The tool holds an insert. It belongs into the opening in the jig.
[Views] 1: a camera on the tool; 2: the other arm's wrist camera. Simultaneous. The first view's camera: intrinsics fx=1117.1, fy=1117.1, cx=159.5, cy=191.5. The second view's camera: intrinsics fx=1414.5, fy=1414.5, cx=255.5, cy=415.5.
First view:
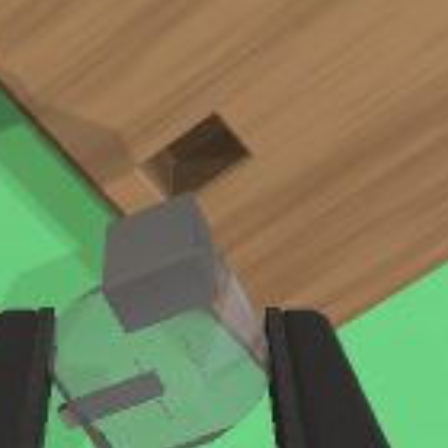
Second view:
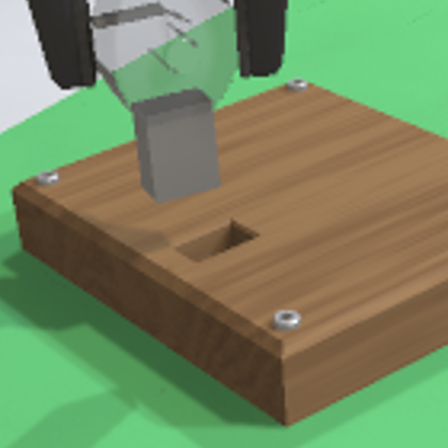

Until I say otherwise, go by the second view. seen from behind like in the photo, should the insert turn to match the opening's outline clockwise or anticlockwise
anticlockwise

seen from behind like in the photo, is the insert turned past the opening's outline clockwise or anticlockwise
clockwise
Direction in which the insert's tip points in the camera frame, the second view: [0.07, 0.82, 0.57]

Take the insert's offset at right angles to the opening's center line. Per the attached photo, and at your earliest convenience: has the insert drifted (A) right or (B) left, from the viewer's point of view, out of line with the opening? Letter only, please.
B
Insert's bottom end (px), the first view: (159, 226)
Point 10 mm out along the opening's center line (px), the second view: (209, 188)
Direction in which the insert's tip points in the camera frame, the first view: [0.00, -0.48, 0.87]

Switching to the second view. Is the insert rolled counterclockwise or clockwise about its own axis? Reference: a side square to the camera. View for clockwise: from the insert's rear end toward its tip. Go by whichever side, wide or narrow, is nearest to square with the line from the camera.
Counterclockwise

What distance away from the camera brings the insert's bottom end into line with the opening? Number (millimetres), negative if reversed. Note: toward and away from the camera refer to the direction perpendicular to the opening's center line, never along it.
2.6
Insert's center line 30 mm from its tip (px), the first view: (159, 375)
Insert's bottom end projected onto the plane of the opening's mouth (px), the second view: (188, 250)
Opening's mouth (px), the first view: (192, 162)
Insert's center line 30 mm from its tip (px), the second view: (162, 14)
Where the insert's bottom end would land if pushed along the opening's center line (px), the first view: (159, 182)
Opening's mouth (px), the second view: (214, 240)
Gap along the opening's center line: 11.8 mm
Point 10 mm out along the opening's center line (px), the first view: (195, 199)

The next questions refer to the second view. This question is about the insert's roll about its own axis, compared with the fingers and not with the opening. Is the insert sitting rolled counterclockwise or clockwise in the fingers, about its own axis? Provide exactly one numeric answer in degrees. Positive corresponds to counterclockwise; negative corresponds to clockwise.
25

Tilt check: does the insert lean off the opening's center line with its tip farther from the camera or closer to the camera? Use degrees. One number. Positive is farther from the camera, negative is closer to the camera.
0
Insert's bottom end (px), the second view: (181, 188)
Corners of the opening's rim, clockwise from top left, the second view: (171, 245), (230, 220), (256, 235), (197, 260)
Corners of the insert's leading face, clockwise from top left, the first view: (109, 223), (189, 190), (210, 229), (130, 261)
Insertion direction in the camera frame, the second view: [0.07, 0.82, 0.57]

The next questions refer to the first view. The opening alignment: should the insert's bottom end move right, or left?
Right

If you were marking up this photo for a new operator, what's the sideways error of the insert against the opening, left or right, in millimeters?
Left, 4.5 mm

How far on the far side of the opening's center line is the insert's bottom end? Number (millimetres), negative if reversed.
2.8

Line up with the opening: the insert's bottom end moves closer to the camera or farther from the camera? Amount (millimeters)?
Closer, 2.8 mm
